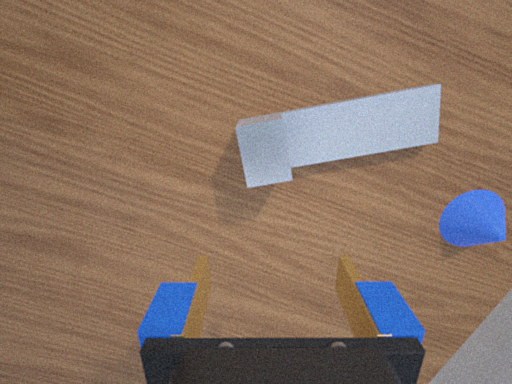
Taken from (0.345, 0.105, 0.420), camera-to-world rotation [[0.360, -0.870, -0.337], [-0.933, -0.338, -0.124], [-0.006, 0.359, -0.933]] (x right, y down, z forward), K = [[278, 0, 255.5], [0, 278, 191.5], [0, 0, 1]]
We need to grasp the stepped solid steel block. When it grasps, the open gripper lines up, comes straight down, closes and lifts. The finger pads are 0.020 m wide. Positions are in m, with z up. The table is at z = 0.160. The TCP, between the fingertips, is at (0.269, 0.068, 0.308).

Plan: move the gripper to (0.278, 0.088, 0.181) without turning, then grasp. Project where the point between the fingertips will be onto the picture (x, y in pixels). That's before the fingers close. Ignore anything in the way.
(248, 168)

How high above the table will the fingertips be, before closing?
0.021 m

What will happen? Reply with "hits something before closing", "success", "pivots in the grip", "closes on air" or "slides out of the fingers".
hits something before closing
